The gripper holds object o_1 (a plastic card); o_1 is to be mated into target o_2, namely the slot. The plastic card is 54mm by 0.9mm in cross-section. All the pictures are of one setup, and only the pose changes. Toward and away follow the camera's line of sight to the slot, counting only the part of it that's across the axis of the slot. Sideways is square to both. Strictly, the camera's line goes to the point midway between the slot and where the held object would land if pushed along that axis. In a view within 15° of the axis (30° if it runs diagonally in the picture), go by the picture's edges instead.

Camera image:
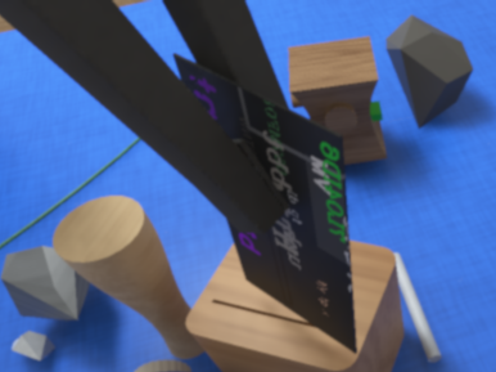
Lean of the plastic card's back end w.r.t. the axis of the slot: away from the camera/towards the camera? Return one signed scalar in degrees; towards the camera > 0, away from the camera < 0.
-1
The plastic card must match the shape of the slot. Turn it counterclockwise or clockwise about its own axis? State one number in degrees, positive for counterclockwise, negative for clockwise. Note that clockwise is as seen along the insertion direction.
19
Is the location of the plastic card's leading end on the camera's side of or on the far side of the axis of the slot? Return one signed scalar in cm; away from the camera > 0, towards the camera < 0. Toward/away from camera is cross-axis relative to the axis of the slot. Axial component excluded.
-0.93
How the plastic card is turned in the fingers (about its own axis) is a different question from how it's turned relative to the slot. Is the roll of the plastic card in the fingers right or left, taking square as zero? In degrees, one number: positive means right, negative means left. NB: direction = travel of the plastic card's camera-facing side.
-5
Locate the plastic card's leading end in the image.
[299, 314]
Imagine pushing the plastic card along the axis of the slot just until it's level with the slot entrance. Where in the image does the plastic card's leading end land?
[303, 325]
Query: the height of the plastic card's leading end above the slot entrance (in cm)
0.71 cm

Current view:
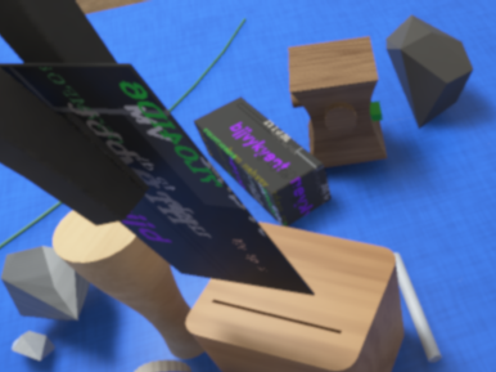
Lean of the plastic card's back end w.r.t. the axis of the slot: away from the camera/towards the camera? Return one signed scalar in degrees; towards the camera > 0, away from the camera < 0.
0
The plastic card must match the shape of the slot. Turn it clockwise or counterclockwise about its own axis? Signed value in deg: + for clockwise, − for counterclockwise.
0
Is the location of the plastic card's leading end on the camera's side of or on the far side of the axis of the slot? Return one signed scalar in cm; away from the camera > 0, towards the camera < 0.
-0.01
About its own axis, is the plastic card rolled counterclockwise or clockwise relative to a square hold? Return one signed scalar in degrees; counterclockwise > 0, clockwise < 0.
-1
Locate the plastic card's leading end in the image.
[245, 283]
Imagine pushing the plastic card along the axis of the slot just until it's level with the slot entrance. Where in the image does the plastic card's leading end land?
[265, 321]
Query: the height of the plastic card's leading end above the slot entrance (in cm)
2.41 cm

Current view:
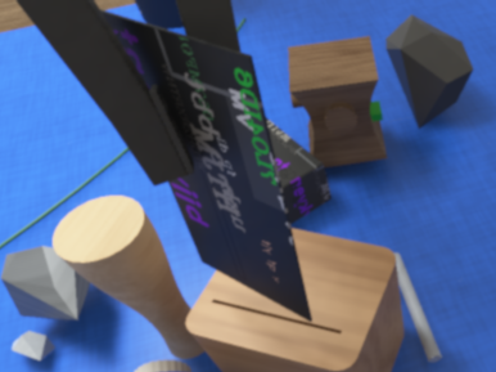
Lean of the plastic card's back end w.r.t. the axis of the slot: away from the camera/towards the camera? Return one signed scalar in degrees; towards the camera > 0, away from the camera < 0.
-6
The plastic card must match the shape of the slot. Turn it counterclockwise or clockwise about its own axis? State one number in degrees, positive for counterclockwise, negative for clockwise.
16
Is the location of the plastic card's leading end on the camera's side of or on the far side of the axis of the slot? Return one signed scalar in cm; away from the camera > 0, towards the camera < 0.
0.26
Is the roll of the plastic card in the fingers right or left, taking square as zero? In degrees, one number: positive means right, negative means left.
32
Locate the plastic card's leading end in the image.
[254, 290]
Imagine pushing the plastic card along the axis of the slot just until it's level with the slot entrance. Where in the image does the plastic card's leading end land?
[266, 313]
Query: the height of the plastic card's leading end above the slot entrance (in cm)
1.58 cm

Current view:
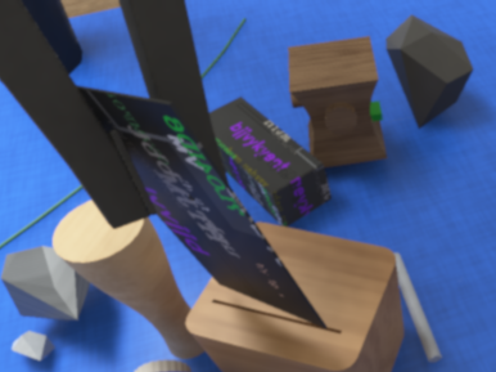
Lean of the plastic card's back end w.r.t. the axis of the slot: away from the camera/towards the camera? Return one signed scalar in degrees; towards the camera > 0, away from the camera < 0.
-7
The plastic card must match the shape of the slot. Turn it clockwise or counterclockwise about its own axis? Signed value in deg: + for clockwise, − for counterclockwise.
-13
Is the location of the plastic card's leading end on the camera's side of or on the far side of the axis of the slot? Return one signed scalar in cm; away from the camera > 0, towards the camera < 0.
-0.26
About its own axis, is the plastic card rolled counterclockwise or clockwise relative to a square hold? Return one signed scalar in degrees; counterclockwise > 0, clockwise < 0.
20
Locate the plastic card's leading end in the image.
[269, 304]
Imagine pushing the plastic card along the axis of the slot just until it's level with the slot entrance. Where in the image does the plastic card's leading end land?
[277, 320]
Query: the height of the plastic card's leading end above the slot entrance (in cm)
1.10 cm

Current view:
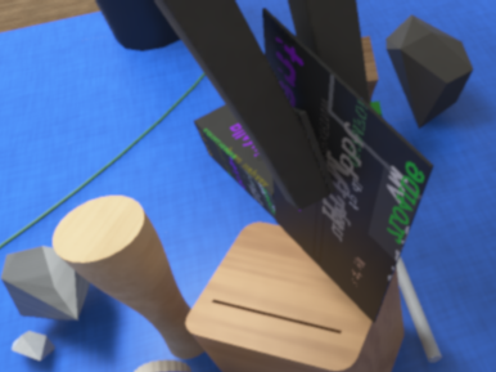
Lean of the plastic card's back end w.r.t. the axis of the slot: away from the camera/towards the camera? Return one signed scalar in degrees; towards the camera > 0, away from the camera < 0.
14
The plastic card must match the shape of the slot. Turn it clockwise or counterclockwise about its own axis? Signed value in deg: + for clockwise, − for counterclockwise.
-27
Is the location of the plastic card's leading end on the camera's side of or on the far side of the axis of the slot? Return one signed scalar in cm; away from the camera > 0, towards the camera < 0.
0.06
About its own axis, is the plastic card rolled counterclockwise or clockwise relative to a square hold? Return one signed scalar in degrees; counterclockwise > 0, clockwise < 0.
12
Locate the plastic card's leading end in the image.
[324, 270]
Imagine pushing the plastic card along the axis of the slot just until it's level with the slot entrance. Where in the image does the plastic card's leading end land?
[331, 292]
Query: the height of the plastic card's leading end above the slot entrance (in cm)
1.40 cm

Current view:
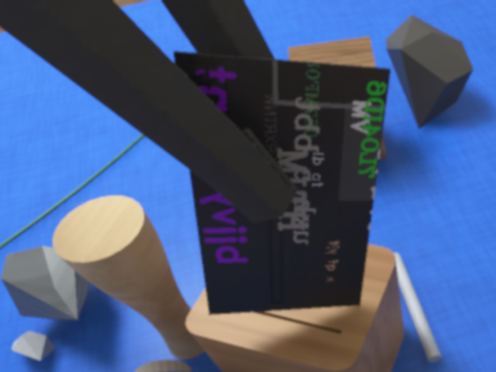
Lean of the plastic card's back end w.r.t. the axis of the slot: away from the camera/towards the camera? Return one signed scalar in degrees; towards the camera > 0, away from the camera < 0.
-7
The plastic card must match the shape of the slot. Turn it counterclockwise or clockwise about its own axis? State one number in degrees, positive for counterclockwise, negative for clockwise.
-32
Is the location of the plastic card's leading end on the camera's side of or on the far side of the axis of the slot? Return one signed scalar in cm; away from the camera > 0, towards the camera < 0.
-0.53
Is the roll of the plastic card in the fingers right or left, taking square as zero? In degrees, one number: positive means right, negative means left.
31
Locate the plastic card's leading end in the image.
[287, 309]
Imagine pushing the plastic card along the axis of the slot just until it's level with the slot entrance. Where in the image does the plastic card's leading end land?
[292, 320]
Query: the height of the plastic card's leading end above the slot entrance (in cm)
0.74 cm

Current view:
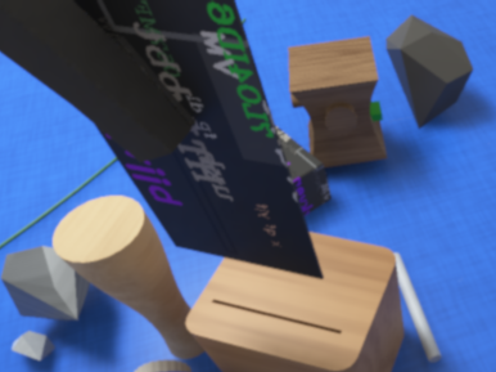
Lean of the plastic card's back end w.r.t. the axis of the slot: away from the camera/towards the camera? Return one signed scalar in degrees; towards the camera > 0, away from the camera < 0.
0
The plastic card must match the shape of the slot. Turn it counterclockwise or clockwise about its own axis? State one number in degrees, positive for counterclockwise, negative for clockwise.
0
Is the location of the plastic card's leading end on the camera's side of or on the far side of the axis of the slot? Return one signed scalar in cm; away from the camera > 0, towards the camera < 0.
0.00
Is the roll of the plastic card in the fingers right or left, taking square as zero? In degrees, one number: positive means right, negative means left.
0
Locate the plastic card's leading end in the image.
[247, 261]
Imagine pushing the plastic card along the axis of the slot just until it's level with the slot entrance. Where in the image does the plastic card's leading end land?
[275, 316]
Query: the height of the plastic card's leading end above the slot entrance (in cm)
3.29 cm

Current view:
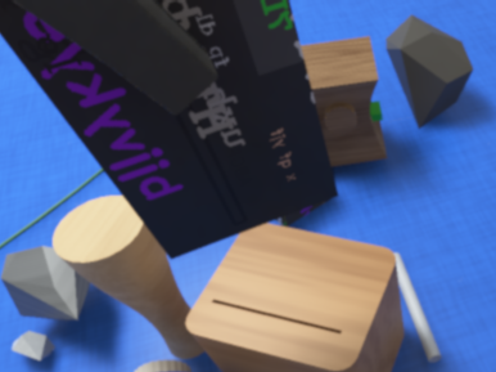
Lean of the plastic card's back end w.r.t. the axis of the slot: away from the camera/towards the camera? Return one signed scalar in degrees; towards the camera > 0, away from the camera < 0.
1
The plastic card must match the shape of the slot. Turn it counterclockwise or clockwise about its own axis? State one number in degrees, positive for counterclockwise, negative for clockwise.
-42
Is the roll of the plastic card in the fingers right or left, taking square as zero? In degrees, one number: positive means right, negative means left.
0
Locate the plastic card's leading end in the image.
[257, 226]
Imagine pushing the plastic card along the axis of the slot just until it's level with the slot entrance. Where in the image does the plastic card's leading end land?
[293, 308]
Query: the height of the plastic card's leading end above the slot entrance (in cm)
4.60 cm
